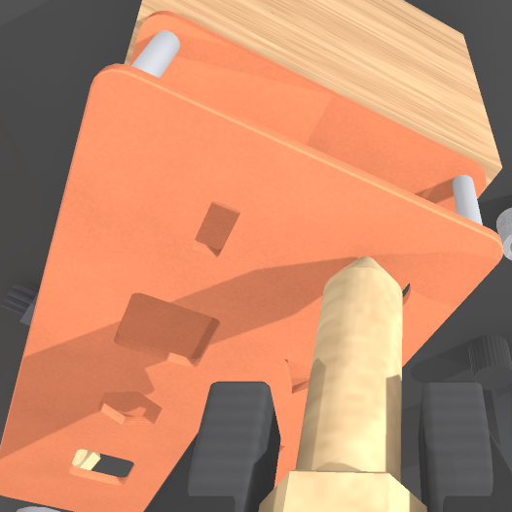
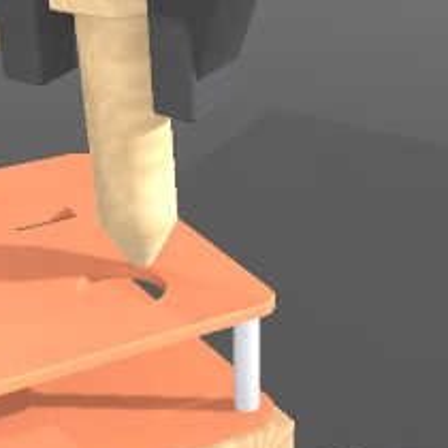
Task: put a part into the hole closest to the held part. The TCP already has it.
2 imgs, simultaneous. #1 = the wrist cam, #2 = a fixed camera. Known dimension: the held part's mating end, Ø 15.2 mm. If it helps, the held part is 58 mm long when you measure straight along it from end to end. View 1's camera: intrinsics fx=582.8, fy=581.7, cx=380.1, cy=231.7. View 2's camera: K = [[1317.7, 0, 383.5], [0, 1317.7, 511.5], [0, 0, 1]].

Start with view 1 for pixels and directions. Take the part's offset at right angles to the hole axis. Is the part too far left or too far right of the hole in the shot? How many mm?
Left, 1.2 mm
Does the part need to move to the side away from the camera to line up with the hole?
Yes
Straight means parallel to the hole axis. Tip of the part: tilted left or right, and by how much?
Right by 2°
